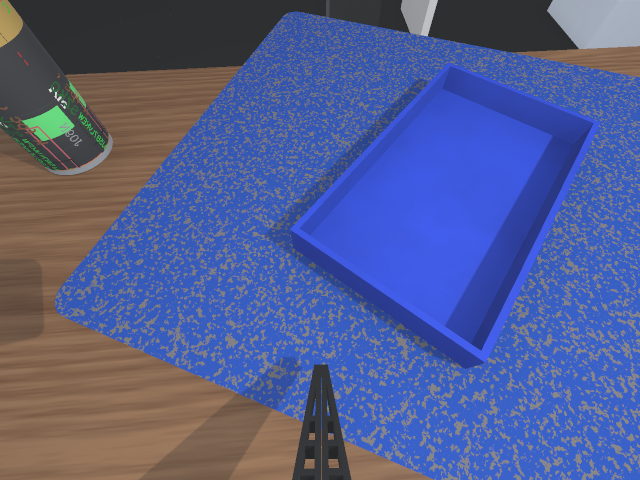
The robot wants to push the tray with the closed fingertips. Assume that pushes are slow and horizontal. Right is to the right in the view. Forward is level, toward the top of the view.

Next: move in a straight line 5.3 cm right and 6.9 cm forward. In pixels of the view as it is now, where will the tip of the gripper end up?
(408, 246)

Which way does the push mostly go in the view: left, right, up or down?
up

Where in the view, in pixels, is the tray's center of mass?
(452, 186)

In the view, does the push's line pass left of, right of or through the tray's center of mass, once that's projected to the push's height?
Through it

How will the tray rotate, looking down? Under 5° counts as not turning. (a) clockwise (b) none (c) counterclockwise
b
